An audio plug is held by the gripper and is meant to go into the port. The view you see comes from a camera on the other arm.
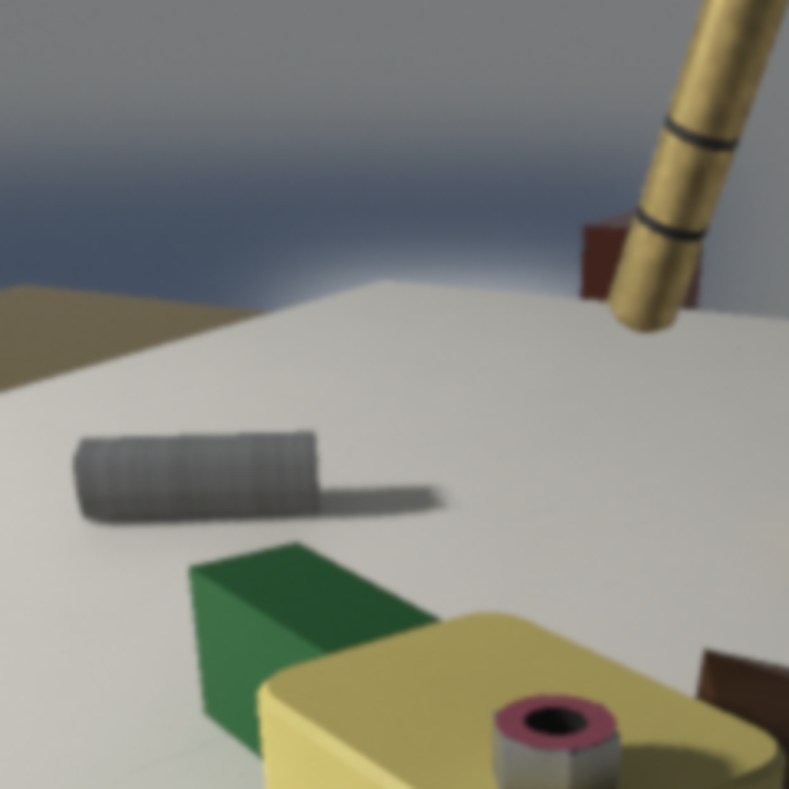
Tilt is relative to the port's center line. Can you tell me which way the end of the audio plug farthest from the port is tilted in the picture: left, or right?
Right
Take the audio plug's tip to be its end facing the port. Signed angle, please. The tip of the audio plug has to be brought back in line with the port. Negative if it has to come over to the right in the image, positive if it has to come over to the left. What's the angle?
-14.1°
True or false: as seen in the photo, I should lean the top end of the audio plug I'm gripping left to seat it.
True
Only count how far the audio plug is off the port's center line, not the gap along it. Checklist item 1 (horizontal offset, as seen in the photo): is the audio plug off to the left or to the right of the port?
Right
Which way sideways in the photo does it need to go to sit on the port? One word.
left
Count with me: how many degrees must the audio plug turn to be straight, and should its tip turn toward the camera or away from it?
14.7 degrees, toward the camera.
